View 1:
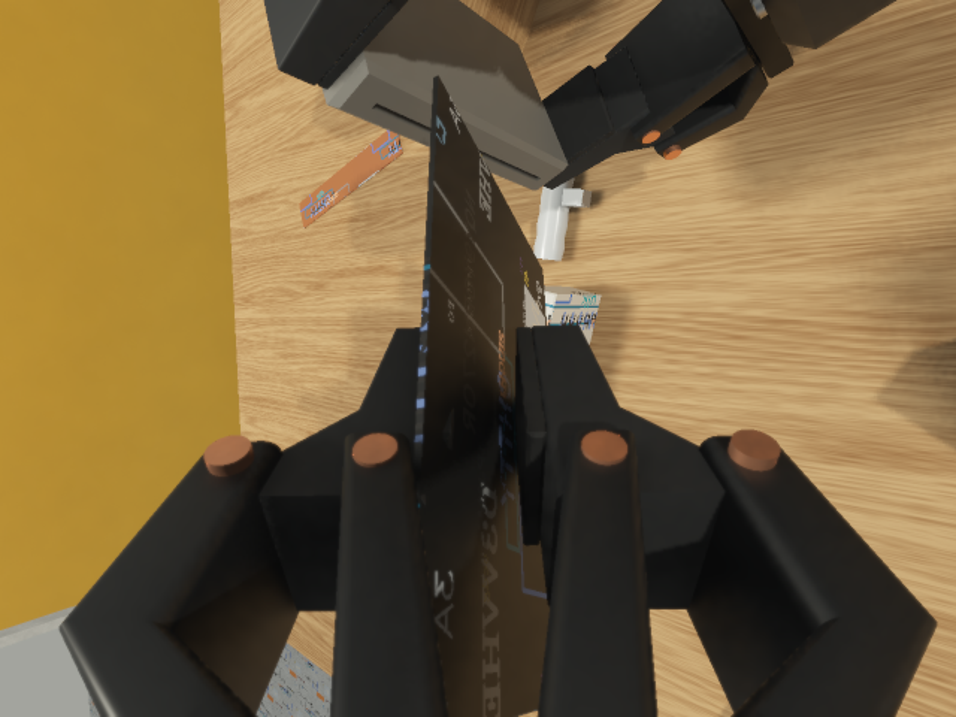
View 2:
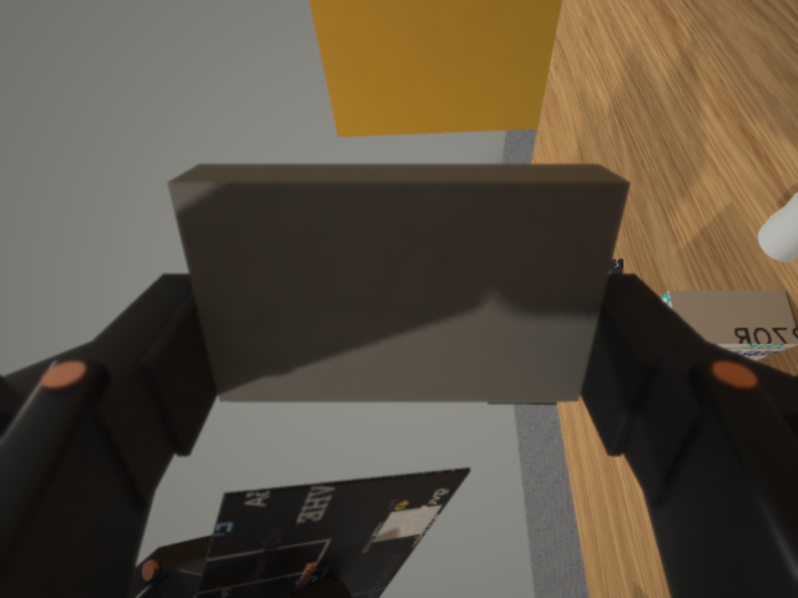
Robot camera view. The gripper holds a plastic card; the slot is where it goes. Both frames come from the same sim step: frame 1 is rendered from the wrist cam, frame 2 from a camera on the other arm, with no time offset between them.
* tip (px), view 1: (499, 192)
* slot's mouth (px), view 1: (470, 149)
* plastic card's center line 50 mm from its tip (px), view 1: (506, 437)
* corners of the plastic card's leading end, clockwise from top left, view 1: (437, 83), (442, 81), (541, 265), (537, 266)
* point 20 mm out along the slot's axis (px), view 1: (498, 226)
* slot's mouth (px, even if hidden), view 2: (403, 383)
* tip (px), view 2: (364, 479)
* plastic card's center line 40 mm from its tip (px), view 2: (313, 573)
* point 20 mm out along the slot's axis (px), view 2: (403, 455)
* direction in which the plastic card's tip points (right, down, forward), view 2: [0.35, -0.79, -0.51]
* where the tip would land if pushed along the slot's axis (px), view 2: (360, 409)
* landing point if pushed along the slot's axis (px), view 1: (470, 114)

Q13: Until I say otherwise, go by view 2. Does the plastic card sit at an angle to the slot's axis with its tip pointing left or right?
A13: right

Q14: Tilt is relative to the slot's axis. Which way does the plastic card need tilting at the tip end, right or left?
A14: Left

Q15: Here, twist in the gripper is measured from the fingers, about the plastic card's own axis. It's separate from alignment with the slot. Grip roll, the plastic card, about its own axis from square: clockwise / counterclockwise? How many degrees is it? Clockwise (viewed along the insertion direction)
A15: counterclockwise, 21.9 degrees

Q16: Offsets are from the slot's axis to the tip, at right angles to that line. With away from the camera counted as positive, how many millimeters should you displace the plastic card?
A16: 7.1 mm

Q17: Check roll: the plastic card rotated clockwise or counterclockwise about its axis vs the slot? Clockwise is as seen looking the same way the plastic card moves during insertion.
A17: clockwise

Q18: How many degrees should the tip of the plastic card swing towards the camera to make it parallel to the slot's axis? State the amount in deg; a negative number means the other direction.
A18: -5.6

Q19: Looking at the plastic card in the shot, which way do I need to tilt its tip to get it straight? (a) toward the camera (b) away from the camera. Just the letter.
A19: b

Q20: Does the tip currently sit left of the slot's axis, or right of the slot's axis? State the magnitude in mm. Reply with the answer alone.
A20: left, 8.3 mm

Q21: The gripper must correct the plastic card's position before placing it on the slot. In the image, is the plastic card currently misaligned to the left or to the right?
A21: To the left
